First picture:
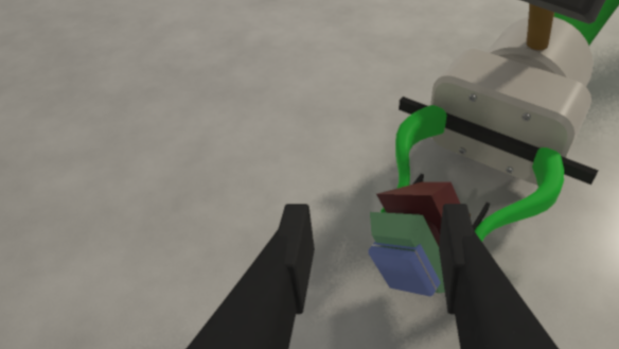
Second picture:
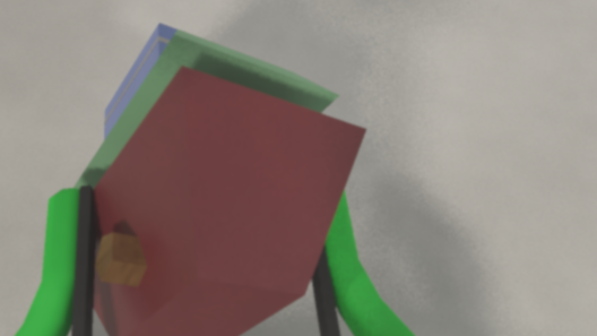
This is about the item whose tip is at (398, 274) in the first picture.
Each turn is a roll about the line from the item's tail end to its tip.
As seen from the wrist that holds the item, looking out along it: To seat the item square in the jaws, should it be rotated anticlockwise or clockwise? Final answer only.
anticlockwise
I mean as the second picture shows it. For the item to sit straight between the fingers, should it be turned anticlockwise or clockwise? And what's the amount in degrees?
anticlockwise, 29.7°
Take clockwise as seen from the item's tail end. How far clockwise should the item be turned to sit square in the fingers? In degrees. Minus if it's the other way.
-29.7
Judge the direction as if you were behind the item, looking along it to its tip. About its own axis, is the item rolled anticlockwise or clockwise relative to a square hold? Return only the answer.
clockwise
